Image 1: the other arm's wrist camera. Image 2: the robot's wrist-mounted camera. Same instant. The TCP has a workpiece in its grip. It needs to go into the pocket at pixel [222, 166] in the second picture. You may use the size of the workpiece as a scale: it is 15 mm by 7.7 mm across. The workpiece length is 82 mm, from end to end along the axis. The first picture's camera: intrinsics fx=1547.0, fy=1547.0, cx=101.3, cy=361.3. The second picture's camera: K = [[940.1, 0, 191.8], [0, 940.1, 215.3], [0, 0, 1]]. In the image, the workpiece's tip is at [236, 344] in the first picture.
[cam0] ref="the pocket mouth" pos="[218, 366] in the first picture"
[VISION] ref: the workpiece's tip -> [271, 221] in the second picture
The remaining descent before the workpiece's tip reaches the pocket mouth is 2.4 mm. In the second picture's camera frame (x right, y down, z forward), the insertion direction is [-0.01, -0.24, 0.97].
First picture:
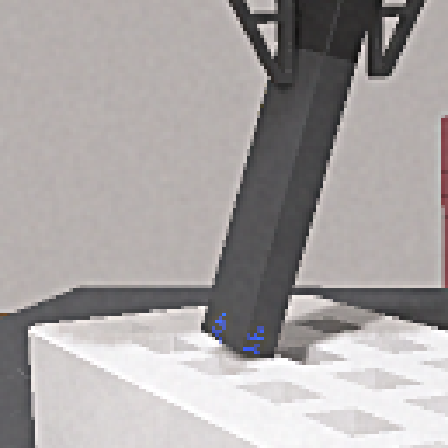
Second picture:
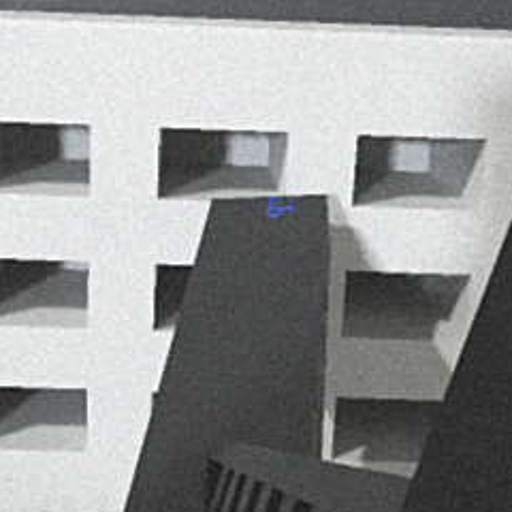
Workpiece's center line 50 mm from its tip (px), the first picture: [306, 91]
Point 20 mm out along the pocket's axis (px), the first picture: [214, 261]
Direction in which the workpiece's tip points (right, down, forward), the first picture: [-0.24, 0.94, 0.23]
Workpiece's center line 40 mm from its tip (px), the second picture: [239, 423]
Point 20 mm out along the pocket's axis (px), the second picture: [229, 199]
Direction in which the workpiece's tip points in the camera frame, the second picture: [0.15, -0.47, 0.87]
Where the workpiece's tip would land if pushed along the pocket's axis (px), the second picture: [269, 217]
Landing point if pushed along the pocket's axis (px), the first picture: [236, 356]
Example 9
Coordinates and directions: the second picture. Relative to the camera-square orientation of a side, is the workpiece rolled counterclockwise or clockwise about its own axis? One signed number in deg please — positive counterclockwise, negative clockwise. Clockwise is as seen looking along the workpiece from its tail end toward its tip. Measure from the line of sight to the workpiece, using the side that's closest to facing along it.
13
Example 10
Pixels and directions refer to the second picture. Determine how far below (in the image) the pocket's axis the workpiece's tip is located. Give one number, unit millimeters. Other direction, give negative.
7.0
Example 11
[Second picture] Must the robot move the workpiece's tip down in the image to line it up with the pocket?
No
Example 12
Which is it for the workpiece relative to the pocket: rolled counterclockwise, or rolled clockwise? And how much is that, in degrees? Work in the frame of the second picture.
Counterclockwise, 8°
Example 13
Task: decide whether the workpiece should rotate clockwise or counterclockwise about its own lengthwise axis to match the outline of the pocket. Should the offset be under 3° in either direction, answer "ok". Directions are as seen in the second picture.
Clockwise
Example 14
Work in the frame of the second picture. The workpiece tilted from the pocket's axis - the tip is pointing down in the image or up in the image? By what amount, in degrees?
Up, 15°
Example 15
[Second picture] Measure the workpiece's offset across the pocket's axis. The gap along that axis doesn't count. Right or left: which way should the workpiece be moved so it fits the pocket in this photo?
left
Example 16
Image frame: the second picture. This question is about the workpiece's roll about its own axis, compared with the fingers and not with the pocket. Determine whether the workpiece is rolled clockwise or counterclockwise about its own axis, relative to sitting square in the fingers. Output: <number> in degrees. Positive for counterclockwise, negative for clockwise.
22
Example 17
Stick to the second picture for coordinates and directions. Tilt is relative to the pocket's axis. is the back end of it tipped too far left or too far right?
left
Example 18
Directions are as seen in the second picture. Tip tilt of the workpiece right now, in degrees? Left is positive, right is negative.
-9°
